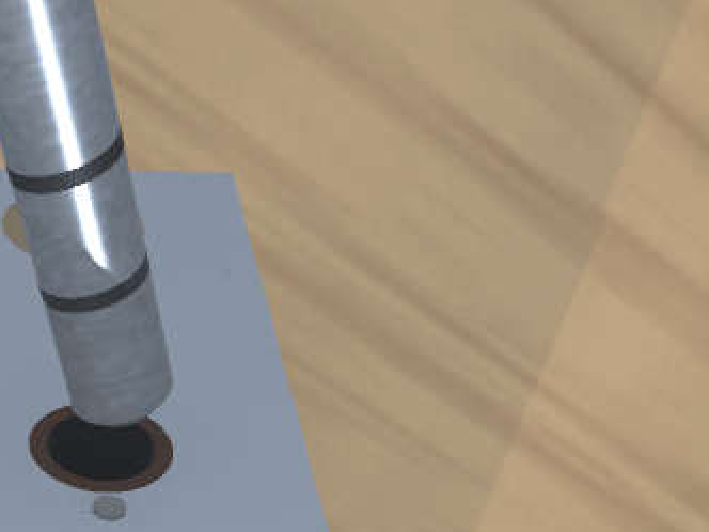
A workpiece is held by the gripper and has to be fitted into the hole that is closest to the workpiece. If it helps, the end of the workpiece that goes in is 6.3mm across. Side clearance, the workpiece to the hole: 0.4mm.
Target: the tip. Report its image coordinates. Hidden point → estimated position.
(124, 403)
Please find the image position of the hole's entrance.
(100, 446)
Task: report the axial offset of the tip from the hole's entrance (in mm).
3.4
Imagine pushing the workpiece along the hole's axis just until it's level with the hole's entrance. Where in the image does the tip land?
(117, 448)
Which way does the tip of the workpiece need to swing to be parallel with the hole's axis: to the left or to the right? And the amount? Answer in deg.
19° left
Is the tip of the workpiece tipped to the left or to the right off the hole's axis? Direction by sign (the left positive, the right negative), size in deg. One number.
-19
